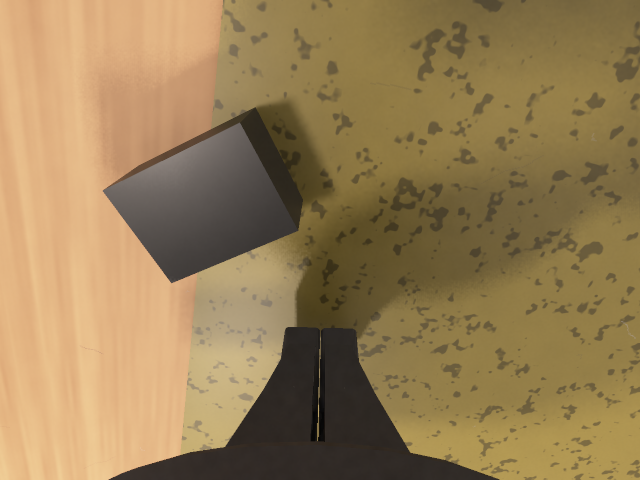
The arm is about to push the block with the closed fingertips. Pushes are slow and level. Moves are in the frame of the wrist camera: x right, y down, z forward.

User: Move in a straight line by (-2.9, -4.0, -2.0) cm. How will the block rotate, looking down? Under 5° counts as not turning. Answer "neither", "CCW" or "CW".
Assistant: CW

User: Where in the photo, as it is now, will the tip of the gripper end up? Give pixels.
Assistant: (184, 188)

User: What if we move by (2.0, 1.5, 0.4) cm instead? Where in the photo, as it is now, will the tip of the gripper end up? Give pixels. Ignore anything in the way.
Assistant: (391, 399)
